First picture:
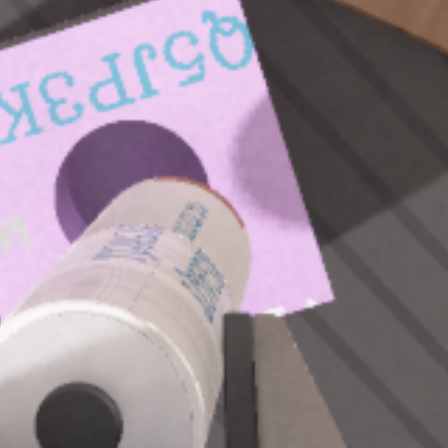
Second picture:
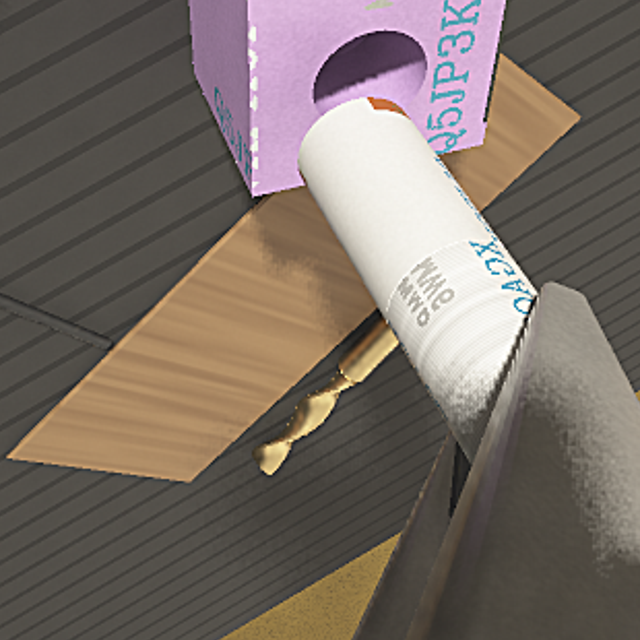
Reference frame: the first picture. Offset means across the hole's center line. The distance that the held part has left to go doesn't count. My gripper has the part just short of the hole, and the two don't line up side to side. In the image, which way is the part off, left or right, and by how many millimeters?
Right, 5.1 mm
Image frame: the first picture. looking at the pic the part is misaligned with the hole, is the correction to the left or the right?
to the left
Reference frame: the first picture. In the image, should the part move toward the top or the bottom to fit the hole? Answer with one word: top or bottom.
top
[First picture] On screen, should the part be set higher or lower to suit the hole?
higher
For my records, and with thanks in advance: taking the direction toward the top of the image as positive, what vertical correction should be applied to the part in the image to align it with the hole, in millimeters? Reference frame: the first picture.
+5.1 mm
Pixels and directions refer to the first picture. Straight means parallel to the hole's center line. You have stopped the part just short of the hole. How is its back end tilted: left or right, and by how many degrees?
Left, 4°
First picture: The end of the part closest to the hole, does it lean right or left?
It leans right.
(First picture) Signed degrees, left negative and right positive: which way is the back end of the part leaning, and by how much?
-4°
